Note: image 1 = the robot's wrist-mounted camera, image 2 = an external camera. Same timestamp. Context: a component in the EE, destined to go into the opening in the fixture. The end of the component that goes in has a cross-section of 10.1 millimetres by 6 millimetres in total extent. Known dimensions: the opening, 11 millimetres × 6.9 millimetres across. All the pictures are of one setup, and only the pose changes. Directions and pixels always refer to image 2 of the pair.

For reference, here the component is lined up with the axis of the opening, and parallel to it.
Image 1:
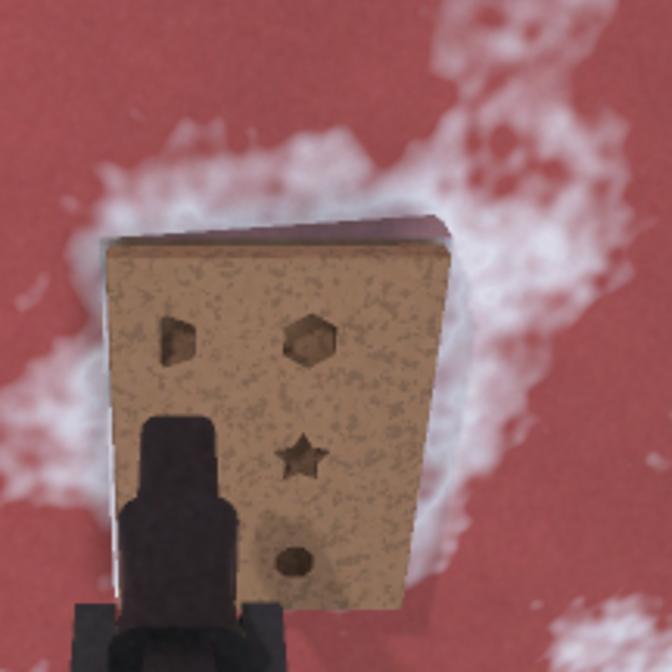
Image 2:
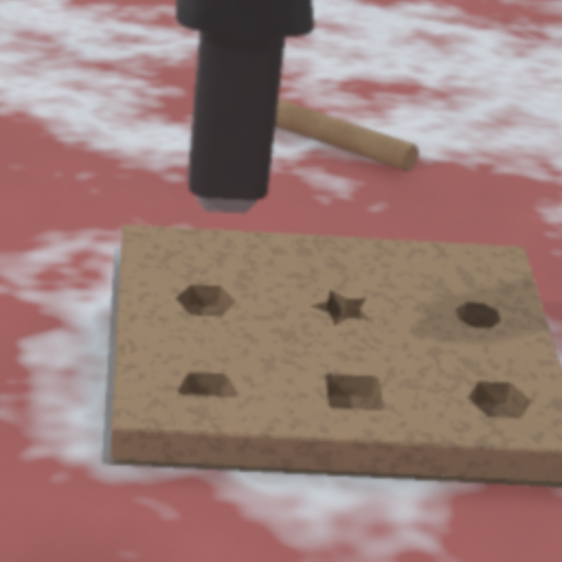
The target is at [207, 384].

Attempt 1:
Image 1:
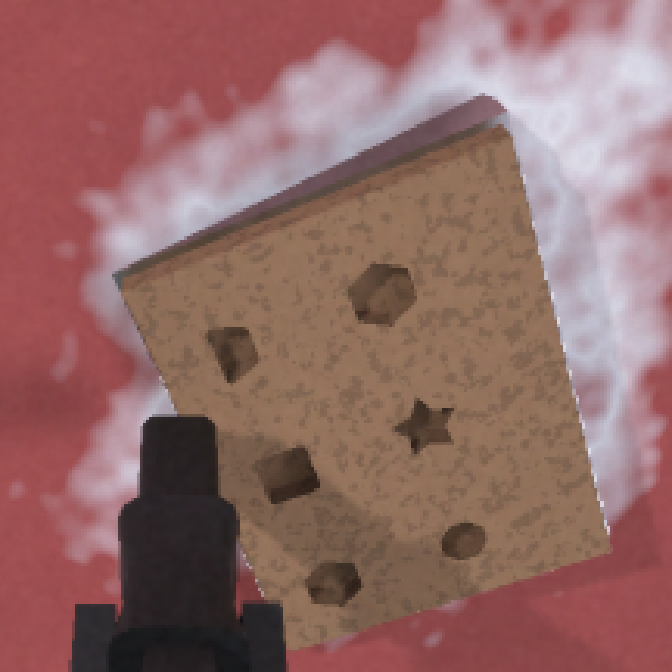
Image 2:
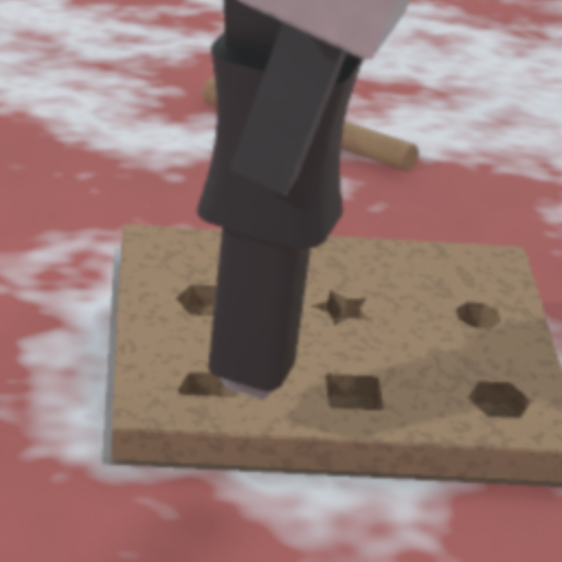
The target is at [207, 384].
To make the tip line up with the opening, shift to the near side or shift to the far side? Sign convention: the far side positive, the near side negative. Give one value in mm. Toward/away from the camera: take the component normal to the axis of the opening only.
12.4

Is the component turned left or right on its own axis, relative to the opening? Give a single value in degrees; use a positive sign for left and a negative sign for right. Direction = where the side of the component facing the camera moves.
23

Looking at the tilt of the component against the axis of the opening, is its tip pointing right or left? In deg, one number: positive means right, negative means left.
0

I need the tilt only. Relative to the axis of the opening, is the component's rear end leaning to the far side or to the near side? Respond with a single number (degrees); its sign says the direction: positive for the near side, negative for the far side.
0
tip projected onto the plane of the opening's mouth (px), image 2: [243, 432]
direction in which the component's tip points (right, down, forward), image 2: [-0.07, 0.82, 0.57]

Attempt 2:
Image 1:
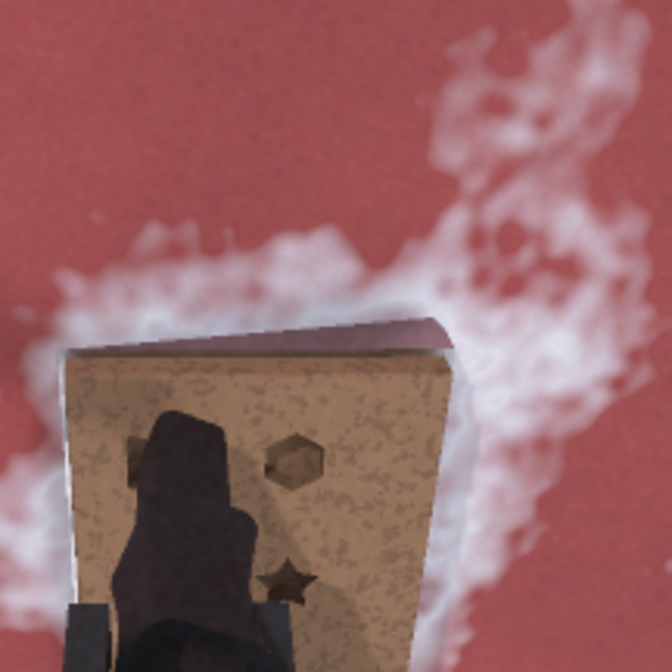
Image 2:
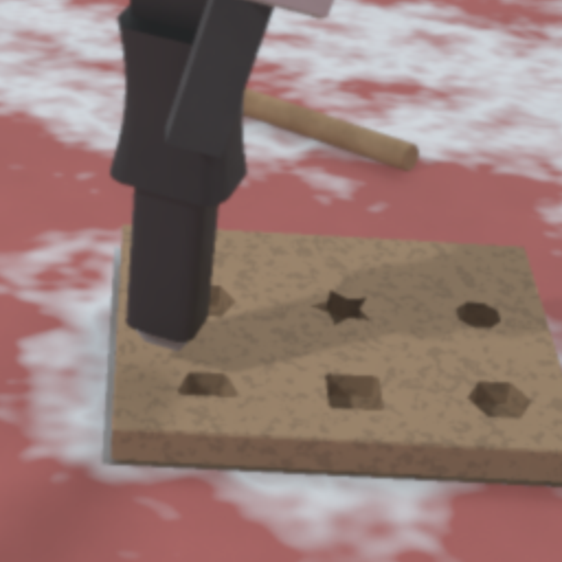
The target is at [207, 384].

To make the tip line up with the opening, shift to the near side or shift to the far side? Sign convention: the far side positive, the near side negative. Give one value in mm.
-5.7

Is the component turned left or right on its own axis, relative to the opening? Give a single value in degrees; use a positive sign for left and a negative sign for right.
22

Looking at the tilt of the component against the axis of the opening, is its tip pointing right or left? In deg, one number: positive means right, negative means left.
0

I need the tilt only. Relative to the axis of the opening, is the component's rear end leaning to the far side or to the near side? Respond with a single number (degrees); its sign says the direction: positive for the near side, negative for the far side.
0
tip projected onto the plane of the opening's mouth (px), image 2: [163, 360]
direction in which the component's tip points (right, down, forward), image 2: [-0.07, 0.82, 0.57]

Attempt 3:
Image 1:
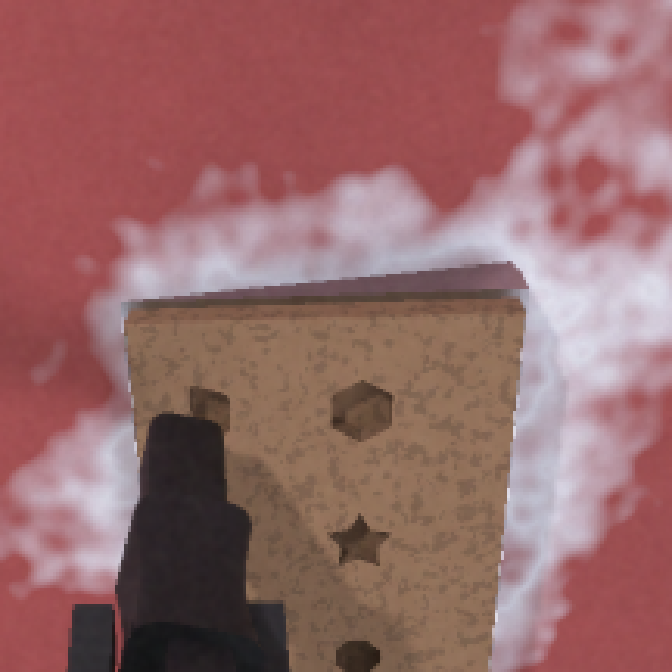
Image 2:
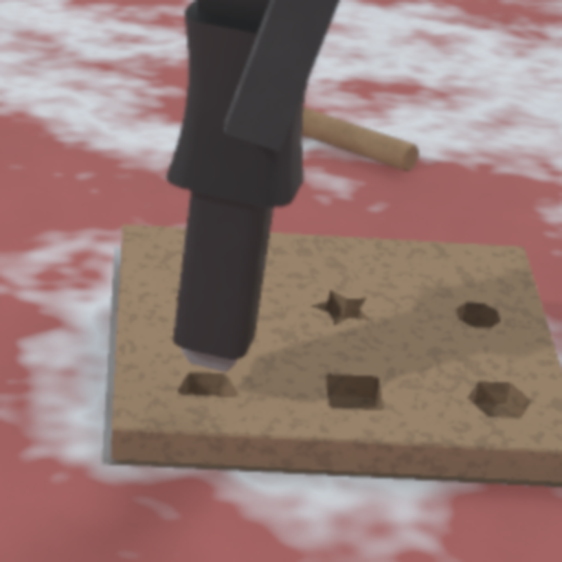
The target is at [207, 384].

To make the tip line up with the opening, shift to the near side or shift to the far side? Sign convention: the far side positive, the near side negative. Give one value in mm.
4.3

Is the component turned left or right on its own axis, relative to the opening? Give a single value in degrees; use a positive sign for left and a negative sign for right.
17

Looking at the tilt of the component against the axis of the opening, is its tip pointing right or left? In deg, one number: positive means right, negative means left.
-2

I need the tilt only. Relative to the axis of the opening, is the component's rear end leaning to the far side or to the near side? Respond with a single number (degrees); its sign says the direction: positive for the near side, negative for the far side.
-6
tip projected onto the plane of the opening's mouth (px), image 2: [207, 399]
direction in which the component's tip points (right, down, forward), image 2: [-0.10, 0.87, 0.48]

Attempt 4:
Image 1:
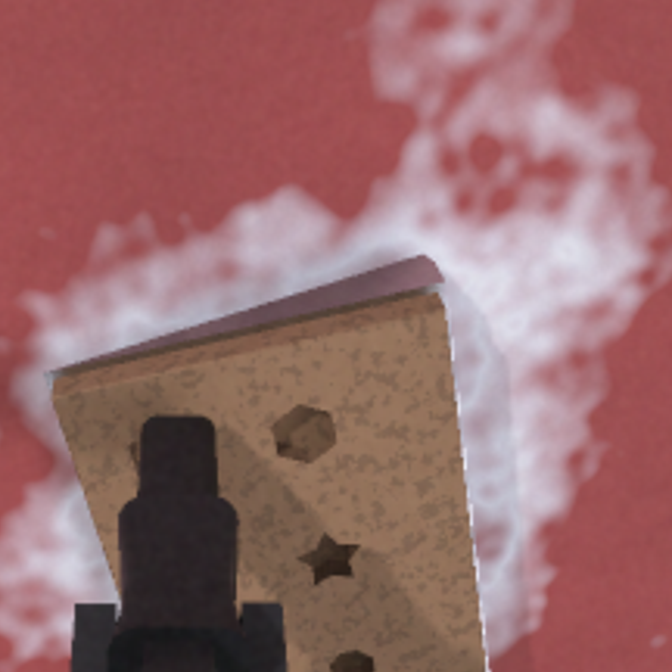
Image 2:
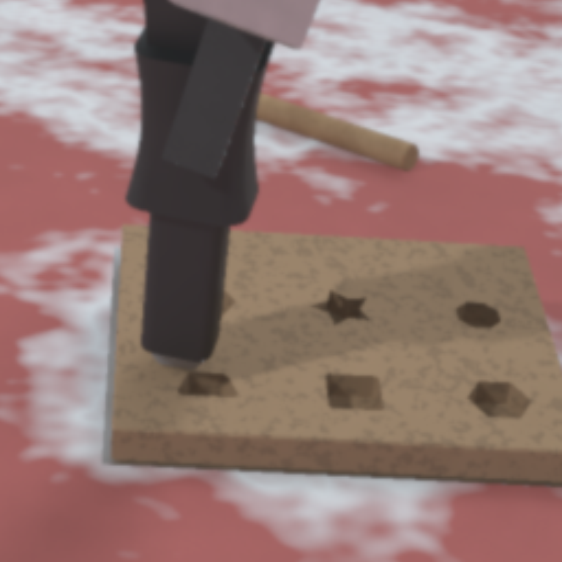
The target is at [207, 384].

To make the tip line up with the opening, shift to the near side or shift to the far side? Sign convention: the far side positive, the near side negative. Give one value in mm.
-5.0

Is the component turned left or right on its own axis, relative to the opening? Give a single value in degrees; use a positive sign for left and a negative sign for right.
14

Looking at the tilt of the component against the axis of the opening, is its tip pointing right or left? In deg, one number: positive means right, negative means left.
0

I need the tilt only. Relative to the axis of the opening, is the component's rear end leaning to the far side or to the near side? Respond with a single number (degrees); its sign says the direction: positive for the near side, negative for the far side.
0
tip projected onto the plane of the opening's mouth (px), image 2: [178, 364]
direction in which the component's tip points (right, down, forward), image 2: [-0.07, 0.82, 0.57]
